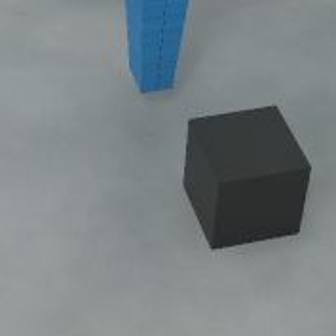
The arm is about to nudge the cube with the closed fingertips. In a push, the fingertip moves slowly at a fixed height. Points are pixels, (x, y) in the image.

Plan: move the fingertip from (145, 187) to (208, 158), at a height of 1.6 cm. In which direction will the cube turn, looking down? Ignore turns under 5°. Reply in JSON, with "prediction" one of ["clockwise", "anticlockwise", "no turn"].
{"prediction": "clockwise"}
